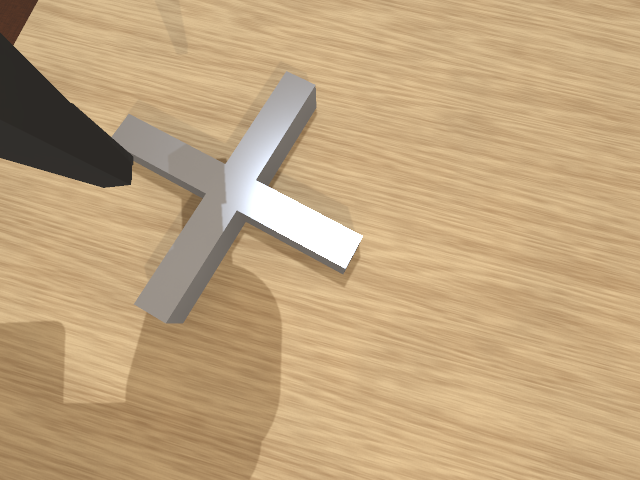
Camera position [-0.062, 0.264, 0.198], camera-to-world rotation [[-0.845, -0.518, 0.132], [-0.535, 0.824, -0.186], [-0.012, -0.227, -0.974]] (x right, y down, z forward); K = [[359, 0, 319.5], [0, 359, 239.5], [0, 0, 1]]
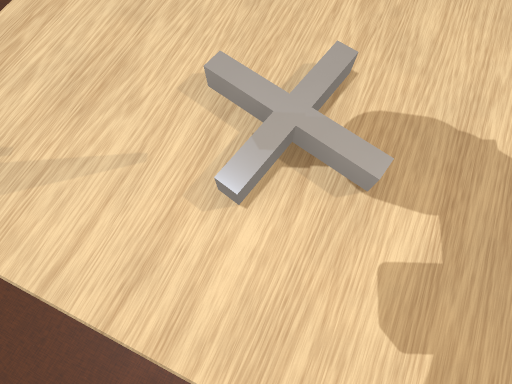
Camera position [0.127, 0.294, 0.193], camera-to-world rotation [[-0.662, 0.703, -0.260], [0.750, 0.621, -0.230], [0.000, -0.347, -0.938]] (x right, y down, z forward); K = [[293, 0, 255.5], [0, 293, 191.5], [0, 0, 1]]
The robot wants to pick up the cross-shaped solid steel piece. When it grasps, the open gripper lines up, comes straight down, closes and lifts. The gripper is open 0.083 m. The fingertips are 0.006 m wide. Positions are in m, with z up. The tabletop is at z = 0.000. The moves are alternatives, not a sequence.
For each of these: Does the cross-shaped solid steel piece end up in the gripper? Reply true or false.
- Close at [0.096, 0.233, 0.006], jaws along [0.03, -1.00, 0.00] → false
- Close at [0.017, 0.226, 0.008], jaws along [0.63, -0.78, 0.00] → true
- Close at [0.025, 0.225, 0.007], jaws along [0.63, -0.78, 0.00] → true
